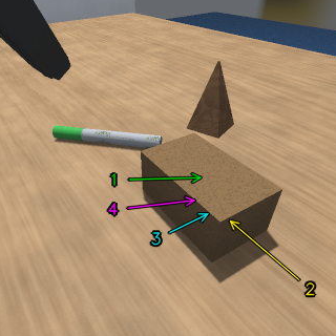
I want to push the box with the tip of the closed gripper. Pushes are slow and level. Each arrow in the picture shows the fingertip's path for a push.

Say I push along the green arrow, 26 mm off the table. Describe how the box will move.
It slides, and turns clockwise by about 25° (seen from above).
